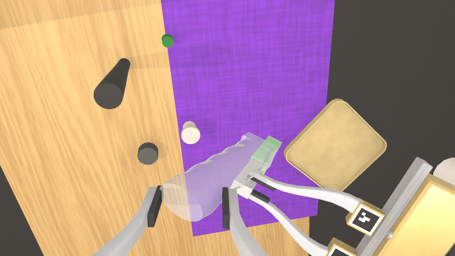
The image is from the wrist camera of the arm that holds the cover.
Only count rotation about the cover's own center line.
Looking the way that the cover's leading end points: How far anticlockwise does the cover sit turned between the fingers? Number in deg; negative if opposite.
-17
